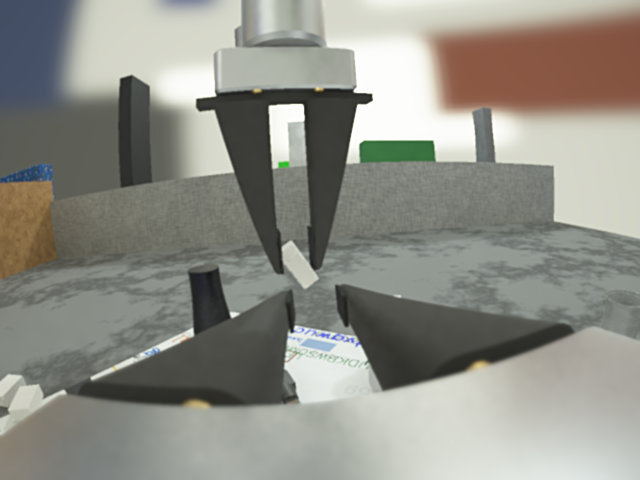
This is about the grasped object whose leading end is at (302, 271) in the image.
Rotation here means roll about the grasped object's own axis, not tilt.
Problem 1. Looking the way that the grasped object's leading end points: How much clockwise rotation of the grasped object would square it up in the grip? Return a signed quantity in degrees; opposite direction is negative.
-32

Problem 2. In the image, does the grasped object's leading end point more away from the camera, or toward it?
toward

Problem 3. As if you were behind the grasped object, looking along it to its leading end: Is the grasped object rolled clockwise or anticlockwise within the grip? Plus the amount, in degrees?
32° clockwise

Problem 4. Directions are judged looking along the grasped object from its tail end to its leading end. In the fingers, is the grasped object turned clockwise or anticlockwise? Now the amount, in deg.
32° clockwise
